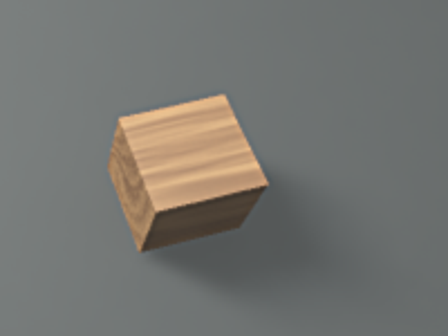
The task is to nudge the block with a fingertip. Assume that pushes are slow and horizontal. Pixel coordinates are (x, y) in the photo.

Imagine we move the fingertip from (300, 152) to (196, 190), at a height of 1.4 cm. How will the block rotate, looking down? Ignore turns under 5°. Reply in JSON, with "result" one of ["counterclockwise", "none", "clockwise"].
{"result": "clockwise"}
